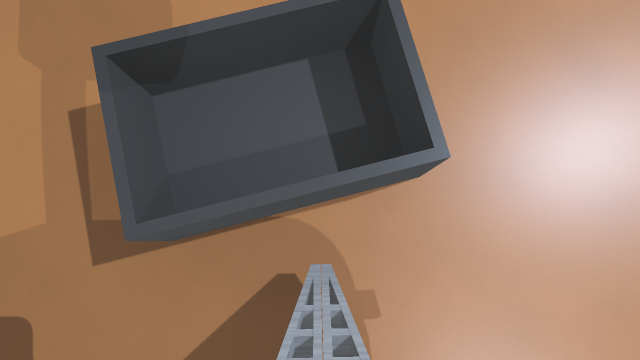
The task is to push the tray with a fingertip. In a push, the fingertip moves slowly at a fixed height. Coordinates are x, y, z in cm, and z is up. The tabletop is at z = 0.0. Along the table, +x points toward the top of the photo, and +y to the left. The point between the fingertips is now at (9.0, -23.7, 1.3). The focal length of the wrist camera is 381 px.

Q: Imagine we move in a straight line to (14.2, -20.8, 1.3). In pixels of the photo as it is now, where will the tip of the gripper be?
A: (244, 137)

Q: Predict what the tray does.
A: It slides, and turns clockwise by about 25° (seen from above).

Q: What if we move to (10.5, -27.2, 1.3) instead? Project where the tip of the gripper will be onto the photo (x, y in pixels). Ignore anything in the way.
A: (419, 239)
